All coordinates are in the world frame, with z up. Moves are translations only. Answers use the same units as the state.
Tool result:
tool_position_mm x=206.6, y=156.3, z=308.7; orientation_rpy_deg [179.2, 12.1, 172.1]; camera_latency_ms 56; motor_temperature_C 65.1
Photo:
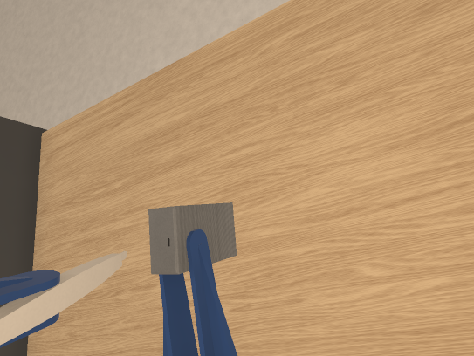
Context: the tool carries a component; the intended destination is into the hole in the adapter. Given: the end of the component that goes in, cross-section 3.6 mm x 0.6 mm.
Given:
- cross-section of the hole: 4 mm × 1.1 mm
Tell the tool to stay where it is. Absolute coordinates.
x=206.6, y=156.3, z=308.7
